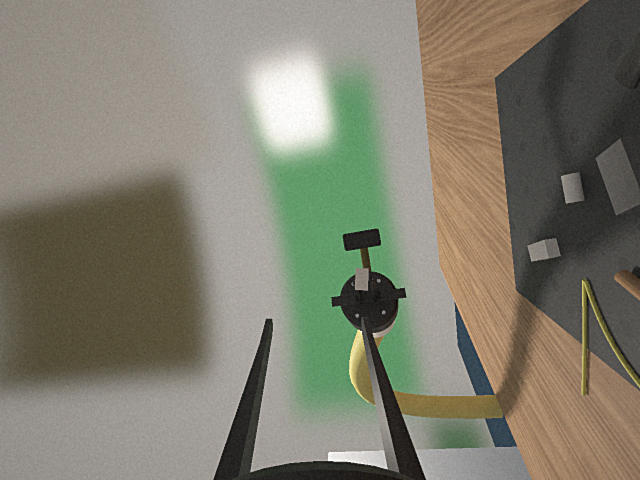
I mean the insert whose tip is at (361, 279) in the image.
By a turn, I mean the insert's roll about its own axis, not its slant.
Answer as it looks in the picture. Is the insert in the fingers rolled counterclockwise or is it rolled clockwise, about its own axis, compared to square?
Clockwise

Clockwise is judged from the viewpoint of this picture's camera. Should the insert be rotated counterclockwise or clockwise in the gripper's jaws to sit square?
Counterclockwise
